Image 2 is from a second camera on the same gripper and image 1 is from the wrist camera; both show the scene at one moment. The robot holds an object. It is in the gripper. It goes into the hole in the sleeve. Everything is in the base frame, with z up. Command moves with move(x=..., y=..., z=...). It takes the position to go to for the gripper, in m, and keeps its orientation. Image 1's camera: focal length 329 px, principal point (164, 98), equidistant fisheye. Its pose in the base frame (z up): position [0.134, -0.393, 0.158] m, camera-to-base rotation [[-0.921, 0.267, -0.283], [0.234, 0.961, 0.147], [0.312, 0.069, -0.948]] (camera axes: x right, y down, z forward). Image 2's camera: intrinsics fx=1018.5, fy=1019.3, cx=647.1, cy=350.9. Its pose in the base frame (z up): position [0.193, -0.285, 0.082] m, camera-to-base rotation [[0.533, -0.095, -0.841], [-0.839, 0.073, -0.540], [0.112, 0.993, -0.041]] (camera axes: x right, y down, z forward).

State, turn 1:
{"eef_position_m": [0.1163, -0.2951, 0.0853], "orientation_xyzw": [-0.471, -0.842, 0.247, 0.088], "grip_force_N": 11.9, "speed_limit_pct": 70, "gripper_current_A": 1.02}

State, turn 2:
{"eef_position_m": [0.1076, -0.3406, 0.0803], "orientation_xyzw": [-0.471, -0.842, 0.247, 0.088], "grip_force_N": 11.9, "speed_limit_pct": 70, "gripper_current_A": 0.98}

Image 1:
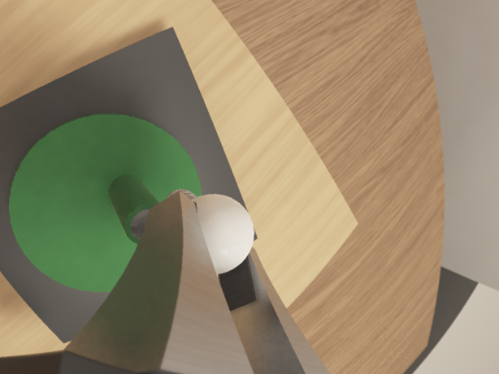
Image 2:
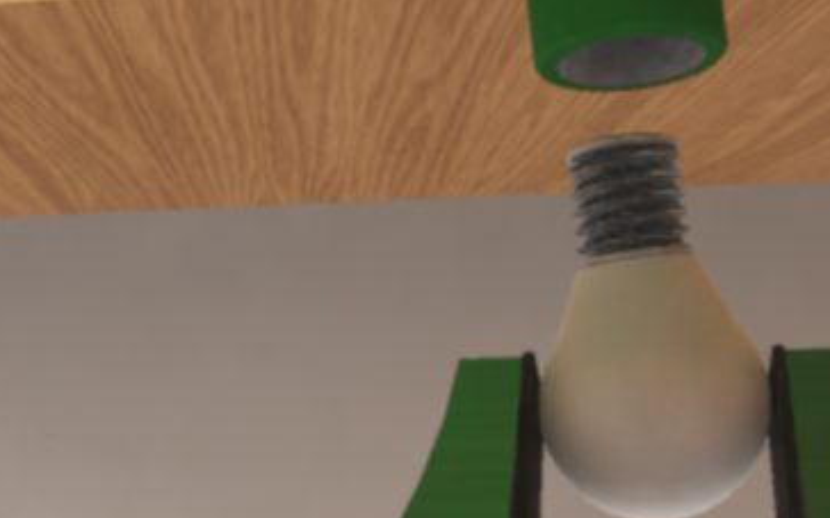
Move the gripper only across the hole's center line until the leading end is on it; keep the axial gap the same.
move(x=0.1198, y=-0.3347, z=0.0803)
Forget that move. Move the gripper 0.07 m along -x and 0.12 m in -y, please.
move(x=0.0376, y=-0.4606, z=0.0803)
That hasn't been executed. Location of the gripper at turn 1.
[0.1163, -0.2951, 0.0853]
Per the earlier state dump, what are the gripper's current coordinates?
[0.1076, -0.3406, 0.0803]
